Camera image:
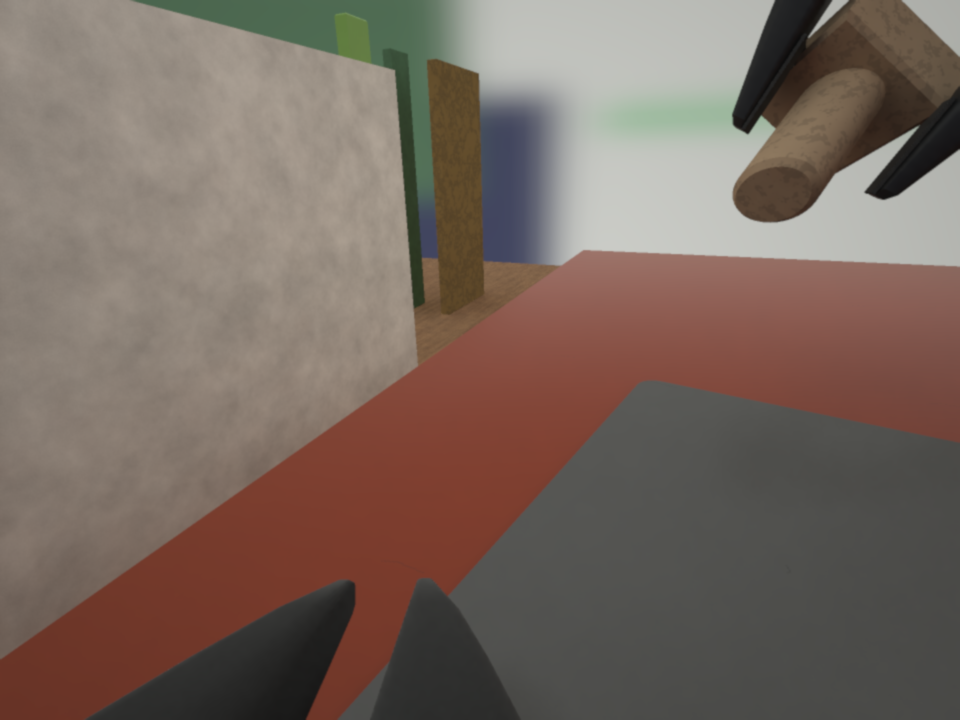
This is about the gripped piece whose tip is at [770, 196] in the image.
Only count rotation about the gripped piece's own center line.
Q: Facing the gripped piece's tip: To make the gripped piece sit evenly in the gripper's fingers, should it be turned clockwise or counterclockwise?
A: Counterclockwise
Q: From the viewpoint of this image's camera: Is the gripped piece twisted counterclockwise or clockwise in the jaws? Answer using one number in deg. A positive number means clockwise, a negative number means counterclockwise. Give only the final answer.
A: 19
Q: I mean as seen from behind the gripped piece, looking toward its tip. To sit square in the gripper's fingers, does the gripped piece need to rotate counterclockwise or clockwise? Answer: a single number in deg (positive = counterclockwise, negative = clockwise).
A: -19
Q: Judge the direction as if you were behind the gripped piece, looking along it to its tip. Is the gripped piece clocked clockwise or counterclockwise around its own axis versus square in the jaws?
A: Counterclockwise
